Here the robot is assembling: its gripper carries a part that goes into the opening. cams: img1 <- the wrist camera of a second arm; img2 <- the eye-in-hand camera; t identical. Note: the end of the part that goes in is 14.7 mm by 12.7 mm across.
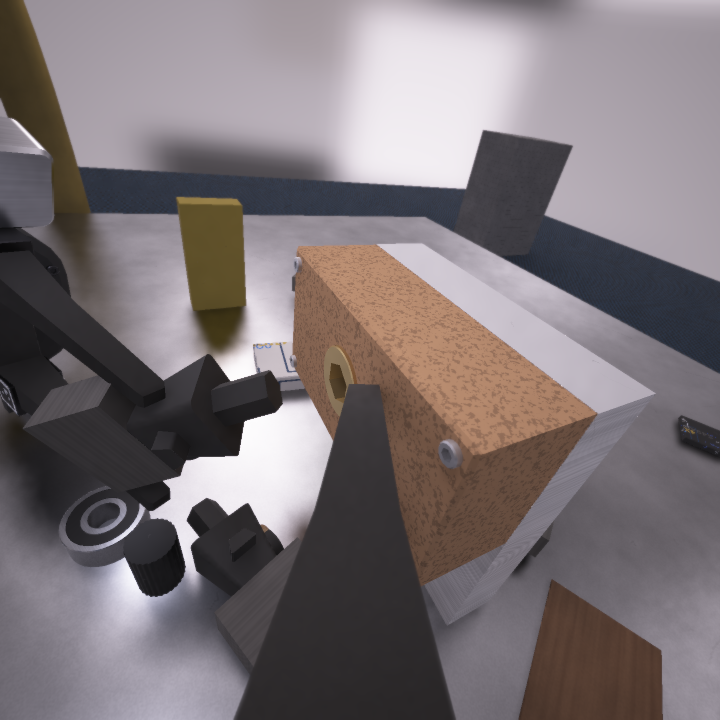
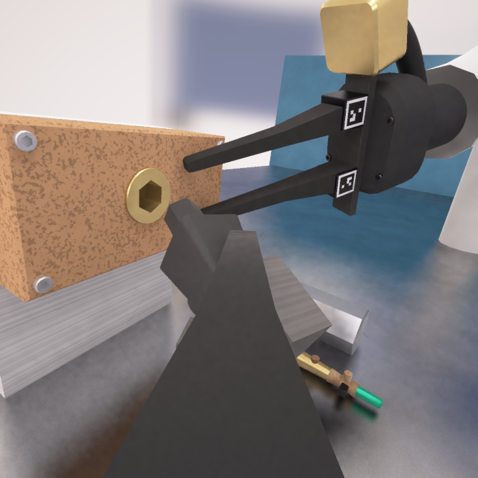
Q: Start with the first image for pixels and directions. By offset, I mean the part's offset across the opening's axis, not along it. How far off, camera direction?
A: 3.3 mm too far from the camera.

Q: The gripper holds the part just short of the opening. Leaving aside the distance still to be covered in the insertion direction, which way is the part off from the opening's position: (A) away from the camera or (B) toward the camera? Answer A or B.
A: A
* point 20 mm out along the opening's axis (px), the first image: [279, 394]
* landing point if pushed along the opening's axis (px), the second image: [144, 200]
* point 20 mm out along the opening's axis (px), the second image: [184, 206]
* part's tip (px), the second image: [180, 211]
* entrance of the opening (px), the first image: [337, 382]

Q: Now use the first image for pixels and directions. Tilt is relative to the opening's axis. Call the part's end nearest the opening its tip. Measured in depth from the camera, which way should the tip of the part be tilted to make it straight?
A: Away from the camera

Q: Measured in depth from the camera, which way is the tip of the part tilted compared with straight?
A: Toward the camera

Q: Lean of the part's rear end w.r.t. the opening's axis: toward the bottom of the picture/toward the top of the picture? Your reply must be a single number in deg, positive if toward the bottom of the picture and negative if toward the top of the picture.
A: 5

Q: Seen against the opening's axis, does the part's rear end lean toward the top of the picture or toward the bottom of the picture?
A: down
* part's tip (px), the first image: [274, 390]
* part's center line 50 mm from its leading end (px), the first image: [137, 429]
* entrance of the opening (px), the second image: [150, 196]
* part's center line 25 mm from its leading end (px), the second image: [207, 256]
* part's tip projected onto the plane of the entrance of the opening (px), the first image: [333, 379]
